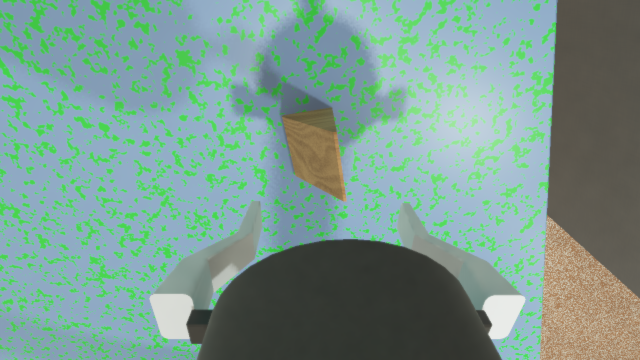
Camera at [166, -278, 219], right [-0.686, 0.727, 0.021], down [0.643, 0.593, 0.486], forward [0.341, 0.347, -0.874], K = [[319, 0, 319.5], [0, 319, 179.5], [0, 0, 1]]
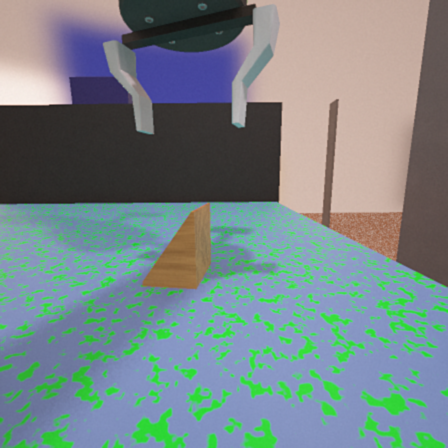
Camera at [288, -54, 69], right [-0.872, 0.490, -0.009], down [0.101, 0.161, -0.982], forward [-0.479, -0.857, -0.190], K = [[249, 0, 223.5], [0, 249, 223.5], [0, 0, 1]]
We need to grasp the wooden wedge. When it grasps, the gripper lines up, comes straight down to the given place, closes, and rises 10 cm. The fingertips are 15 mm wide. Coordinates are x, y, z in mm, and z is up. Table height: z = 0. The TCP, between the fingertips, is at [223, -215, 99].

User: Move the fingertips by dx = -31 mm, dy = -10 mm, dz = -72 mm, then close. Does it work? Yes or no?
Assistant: No
